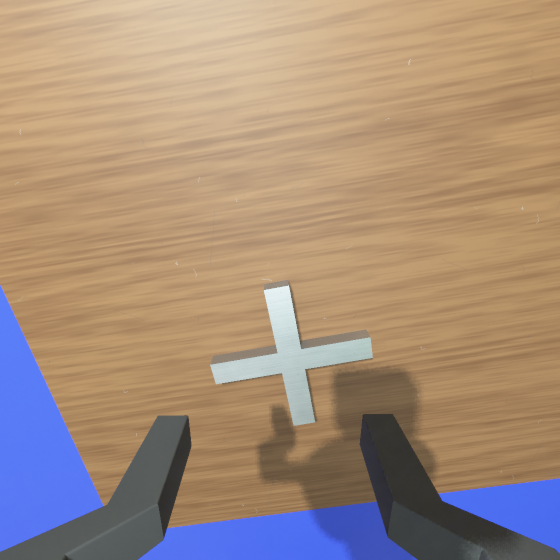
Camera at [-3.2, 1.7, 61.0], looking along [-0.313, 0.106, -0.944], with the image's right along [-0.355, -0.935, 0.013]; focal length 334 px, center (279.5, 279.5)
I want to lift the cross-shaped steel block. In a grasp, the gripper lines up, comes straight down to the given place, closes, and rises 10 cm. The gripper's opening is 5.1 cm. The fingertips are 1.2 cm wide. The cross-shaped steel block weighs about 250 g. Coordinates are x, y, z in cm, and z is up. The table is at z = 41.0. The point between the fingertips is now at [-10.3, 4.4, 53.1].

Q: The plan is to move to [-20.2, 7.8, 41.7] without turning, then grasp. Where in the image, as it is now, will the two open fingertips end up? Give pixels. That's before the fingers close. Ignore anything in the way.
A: [245, 427] and [315, 427]

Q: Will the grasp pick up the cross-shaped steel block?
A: No

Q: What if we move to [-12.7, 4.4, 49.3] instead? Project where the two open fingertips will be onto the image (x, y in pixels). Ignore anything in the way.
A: [236, 407] and [355, 406]

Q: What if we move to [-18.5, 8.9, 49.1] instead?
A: [198, 519] and [300, 518]
